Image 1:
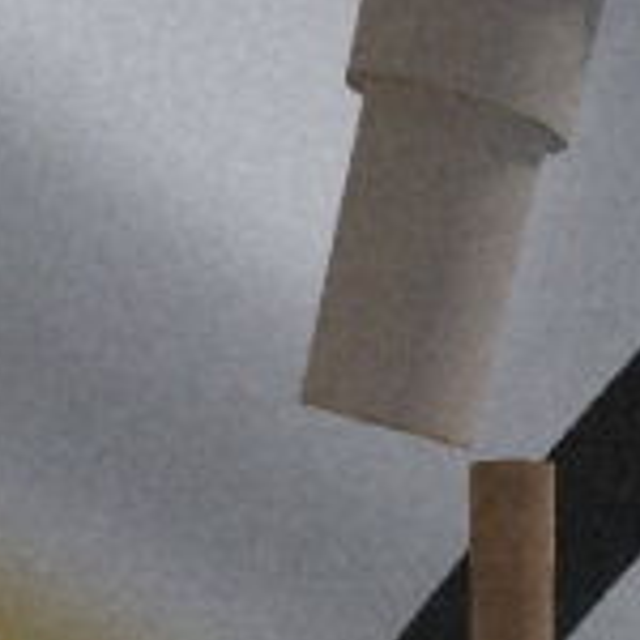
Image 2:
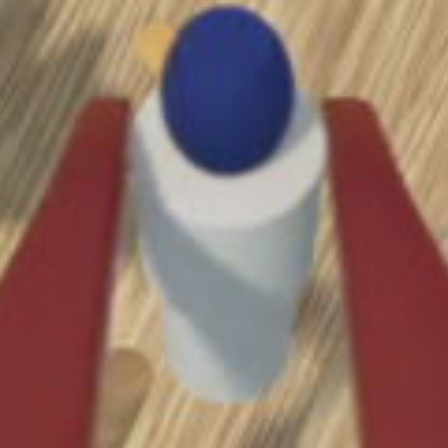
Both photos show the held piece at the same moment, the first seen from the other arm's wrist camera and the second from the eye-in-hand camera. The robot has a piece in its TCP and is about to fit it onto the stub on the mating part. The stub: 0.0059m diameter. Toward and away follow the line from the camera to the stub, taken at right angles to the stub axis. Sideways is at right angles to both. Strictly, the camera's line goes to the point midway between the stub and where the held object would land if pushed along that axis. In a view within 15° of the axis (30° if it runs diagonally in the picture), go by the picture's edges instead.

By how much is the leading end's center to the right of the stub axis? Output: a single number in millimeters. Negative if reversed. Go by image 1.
-8.9
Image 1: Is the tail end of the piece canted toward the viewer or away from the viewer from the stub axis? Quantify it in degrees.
6° toward
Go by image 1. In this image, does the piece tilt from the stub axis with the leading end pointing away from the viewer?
Yes
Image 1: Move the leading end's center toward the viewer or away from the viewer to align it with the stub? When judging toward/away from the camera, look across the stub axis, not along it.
Toward
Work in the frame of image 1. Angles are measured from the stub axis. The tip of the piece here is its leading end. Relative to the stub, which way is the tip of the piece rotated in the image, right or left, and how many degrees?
Left, 14 degrees
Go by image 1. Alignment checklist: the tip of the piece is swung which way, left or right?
left
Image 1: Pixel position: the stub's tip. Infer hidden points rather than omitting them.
(512,464)
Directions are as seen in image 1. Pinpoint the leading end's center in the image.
(386,427)
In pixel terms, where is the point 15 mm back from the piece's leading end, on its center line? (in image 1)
(436,206)
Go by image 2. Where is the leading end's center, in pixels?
(227,346)
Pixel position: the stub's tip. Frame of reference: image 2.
(126,372)
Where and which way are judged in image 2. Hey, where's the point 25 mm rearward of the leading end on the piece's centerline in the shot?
(227,223)
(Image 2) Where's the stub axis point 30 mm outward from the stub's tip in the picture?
(196,201)
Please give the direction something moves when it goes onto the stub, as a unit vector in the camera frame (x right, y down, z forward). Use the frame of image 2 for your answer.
[-0.25, 0.61, 0.75]
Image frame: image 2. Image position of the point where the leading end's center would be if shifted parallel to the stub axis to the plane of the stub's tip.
(219,361)
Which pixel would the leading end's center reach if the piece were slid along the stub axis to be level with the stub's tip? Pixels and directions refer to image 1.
(387,471)
